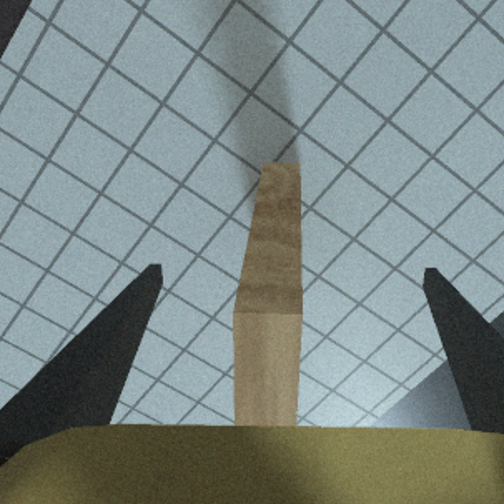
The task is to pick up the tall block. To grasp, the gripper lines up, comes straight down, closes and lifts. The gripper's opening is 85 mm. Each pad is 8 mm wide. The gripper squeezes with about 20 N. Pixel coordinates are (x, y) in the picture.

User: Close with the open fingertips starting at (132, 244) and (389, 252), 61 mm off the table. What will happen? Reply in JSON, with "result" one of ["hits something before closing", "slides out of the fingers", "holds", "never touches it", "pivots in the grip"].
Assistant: {"result": "holds"}
